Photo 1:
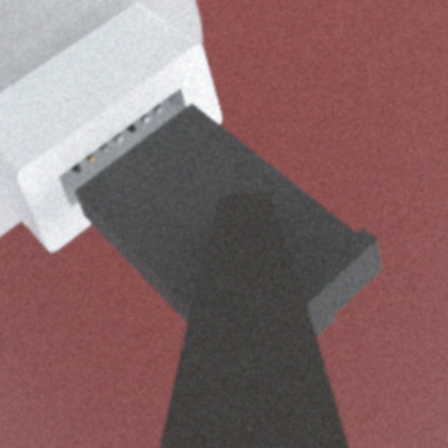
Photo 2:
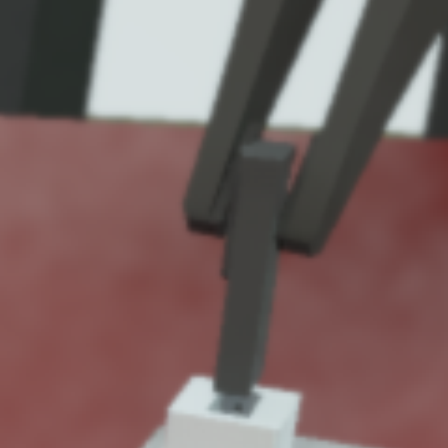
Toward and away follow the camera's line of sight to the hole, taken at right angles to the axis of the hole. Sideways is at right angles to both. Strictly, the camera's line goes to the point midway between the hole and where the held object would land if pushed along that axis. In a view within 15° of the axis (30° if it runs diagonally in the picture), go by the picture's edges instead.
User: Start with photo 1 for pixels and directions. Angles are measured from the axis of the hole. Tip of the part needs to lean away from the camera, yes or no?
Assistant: Yes
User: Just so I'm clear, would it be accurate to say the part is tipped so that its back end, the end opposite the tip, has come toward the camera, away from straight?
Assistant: No
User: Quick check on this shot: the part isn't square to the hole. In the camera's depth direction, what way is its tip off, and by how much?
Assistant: Toward the camera, 2°
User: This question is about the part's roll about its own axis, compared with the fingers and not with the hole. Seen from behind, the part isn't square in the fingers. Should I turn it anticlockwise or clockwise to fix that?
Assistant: clockwise
